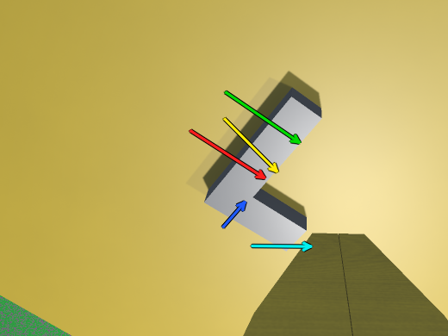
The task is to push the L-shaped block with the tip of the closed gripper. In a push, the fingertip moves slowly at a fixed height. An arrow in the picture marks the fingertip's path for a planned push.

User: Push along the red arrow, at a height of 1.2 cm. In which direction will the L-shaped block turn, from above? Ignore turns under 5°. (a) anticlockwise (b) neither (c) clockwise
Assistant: b
